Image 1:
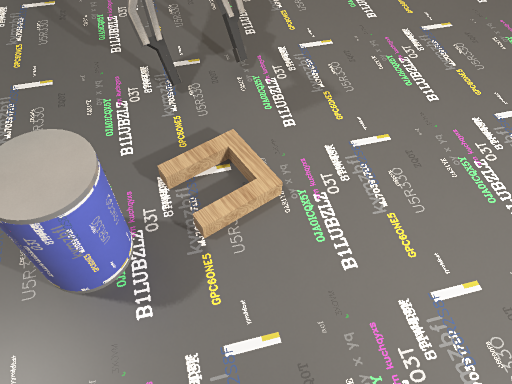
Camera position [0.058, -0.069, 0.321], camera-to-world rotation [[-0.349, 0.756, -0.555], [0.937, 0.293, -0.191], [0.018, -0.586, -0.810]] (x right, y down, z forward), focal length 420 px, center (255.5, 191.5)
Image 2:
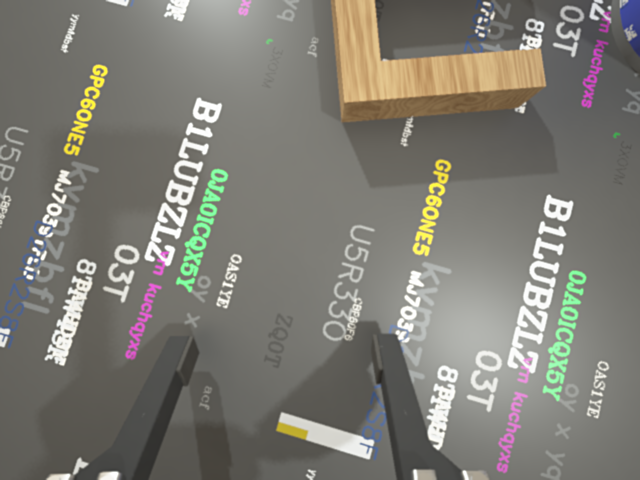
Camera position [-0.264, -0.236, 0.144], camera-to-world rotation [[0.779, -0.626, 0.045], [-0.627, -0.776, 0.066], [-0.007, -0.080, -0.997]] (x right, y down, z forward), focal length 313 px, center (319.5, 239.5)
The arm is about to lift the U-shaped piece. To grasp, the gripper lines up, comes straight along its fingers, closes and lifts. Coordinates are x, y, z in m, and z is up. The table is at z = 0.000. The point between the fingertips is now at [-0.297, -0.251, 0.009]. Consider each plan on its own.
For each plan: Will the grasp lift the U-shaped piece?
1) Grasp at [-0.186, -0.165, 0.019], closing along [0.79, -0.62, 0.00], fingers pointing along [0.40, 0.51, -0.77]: Yes.
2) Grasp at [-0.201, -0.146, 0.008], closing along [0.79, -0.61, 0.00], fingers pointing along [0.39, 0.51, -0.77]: Yes.
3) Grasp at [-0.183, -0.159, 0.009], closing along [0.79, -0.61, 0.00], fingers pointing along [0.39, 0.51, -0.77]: Yes.
